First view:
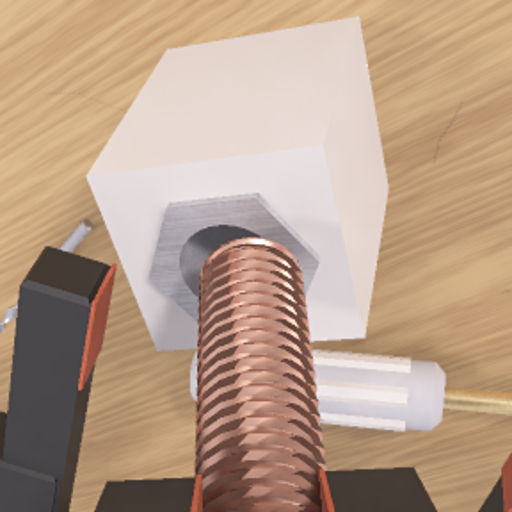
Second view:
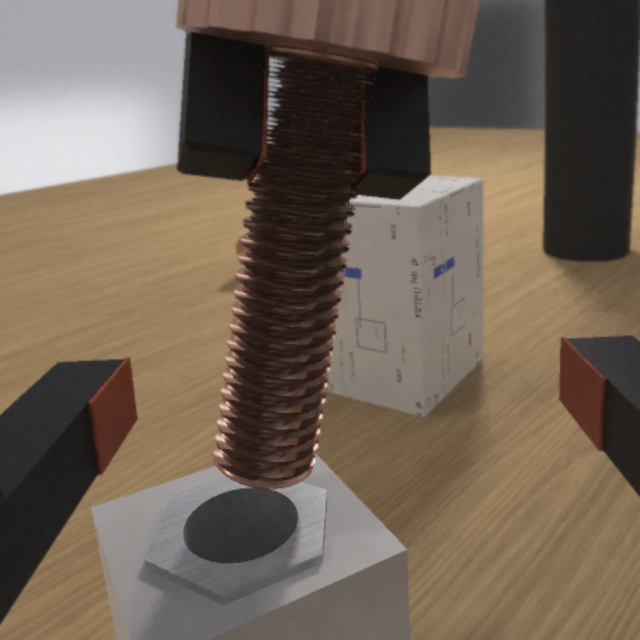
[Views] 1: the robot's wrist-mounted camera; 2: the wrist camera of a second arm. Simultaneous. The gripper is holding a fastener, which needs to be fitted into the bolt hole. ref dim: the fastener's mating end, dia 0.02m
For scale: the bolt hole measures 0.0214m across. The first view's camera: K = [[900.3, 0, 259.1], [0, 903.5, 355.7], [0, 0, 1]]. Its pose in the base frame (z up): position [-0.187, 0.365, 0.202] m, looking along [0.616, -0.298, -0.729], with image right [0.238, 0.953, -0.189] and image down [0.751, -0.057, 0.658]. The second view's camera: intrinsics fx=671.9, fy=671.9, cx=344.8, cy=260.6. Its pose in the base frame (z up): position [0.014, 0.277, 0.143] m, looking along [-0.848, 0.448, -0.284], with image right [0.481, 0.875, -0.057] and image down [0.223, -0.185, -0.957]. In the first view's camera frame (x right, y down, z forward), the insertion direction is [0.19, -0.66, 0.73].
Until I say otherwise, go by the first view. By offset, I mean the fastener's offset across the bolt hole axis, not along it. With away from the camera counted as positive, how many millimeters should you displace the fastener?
6.5 mm

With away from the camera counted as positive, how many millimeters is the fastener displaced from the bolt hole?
-6.5 mm

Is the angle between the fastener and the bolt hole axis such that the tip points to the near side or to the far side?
Far side

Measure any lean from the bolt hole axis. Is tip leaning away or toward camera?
away

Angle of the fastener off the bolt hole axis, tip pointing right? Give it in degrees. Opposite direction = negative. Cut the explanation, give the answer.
-12.2

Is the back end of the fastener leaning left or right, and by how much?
Right, 12.2°
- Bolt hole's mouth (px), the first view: (231, 270)
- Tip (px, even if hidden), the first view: (251, 278)
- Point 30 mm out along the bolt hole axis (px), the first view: (195, 371)
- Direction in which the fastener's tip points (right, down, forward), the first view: [-0.03, -0.66, 0.75]
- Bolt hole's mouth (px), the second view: (241, 522)
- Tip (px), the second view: (263, 462)
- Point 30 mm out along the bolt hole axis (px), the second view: (223, 377)
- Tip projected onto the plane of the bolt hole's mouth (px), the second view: (267, 499)
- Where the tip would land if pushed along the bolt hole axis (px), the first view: (259, 252)

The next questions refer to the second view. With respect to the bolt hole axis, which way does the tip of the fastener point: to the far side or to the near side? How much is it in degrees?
Near side, 1.2°
